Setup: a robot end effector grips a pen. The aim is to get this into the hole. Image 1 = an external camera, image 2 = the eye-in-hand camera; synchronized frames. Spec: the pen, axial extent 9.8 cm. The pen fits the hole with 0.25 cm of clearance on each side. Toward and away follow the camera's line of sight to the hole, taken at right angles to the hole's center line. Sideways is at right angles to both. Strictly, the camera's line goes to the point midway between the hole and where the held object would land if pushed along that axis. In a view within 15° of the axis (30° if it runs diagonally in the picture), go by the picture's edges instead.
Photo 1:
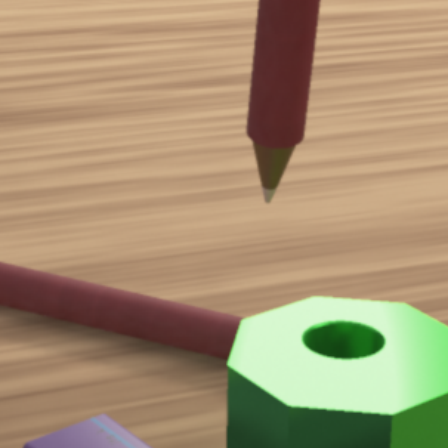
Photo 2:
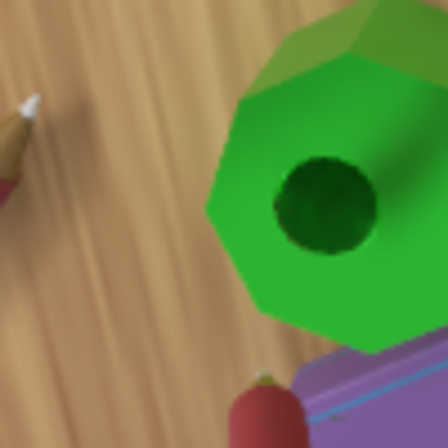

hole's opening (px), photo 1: (343, 339)
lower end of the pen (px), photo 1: (267, 201)
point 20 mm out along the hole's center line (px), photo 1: (348, 246)
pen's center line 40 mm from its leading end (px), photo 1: (287, 16)
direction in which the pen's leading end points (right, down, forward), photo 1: [-0.11, 0.83, 0.55]
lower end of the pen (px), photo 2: (263, 373)
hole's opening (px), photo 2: (327, 207)
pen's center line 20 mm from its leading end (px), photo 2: (268, 435)
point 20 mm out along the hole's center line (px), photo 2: (303, 255)
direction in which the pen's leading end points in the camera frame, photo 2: [-0.04, -0.36, 0.93]
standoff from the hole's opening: 28 mm
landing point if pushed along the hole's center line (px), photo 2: (300, 296)
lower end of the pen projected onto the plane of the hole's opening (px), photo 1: (263, 334)
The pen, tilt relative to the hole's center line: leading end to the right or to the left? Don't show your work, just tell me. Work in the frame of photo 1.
left
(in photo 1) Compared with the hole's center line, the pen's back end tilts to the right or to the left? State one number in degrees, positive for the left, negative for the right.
-4
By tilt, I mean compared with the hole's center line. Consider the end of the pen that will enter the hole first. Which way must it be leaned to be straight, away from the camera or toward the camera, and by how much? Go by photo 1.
Toward the camera, 13°
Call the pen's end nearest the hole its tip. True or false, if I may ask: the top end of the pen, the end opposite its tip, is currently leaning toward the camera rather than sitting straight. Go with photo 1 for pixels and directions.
True
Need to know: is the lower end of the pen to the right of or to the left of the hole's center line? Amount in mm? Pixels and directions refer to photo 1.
left, 16 mm
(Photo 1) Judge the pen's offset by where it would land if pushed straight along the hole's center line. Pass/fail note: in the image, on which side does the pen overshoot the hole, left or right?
Left
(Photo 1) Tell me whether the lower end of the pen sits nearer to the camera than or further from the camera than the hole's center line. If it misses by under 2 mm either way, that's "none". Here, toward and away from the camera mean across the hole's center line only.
none
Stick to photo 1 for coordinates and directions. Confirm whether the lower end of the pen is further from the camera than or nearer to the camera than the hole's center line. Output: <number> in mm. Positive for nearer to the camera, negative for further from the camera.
-1
